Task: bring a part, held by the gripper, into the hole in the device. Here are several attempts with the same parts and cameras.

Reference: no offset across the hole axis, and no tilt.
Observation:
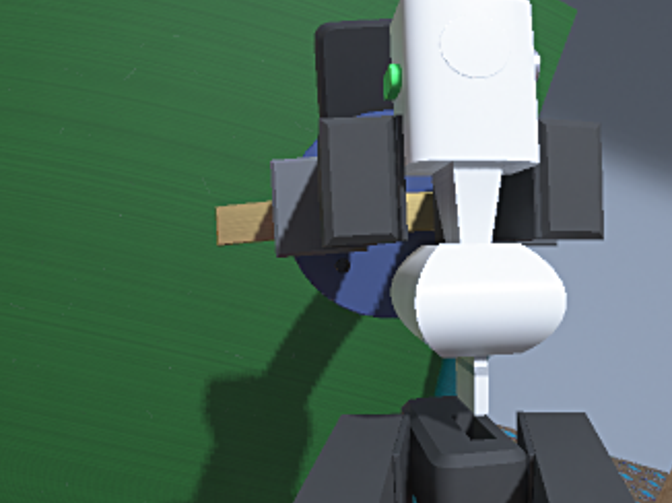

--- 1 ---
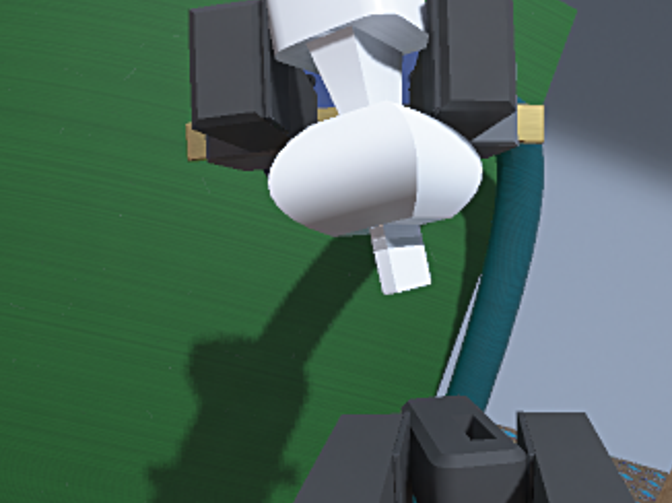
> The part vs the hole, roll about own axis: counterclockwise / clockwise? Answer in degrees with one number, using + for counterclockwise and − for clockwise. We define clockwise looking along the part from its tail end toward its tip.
-31
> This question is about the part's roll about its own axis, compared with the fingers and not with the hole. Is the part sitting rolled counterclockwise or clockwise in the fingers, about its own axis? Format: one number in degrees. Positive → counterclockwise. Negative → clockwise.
-25
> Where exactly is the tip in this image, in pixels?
(408, 288)
